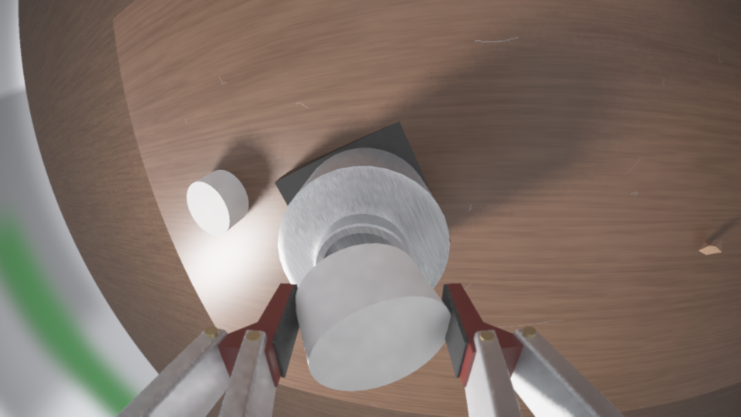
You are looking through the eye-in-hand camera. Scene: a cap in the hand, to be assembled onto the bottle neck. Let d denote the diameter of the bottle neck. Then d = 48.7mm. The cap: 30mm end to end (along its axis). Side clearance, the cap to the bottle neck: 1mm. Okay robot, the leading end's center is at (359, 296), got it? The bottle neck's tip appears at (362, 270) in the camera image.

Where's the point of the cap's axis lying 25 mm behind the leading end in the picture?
(379, 341)

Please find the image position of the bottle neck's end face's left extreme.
(315, 267)

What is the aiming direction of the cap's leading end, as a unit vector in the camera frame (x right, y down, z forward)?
[-0.32, -0.47, 0.82]

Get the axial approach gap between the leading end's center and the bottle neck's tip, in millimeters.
24 mm

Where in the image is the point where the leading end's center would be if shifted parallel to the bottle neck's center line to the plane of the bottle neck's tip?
(360, 268)

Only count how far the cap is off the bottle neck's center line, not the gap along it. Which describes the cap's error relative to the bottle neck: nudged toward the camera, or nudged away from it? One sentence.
It's nudged toward the camera.

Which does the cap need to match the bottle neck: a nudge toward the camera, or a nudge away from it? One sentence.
It needs a nudge away from the camera.

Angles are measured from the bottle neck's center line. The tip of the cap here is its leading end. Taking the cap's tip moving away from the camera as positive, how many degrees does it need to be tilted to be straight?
9°

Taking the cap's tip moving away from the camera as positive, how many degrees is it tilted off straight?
-9°

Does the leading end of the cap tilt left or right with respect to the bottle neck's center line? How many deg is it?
left, 19°
